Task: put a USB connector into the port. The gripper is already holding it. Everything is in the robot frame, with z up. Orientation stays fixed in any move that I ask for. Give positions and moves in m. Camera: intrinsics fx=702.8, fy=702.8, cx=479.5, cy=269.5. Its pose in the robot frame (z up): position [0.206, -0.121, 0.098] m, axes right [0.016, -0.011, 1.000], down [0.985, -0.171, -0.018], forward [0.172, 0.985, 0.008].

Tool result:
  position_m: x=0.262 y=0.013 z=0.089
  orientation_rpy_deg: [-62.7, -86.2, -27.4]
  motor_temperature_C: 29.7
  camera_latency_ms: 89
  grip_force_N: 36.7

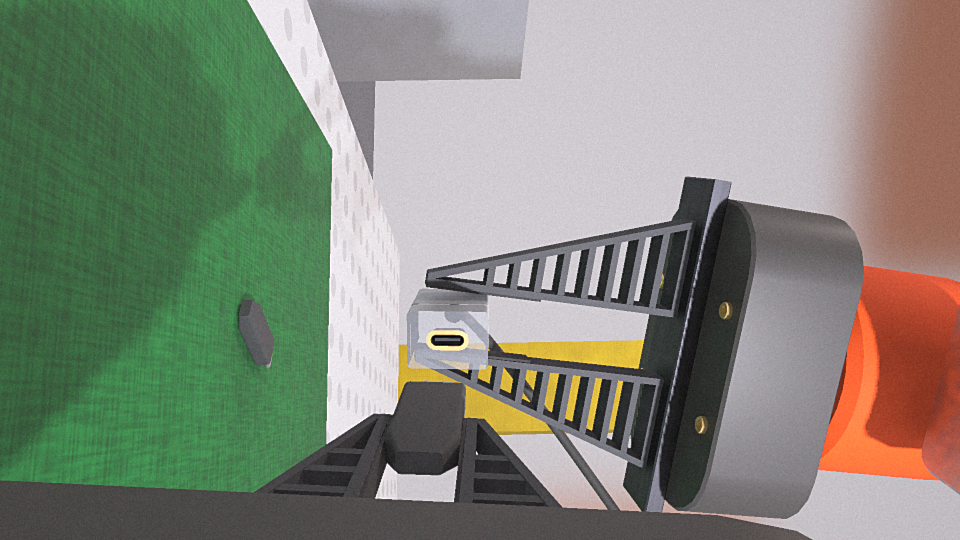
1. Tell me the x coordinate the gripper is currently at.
0.262
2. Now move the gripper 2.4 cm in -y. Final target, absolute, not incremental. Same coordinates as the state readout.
x=0.262 y=-0.011 z=0.089
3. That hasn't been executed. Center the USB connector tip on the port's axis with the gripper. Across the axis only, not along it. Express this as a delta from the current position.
x=-0.004 y=0.000 z=0.001
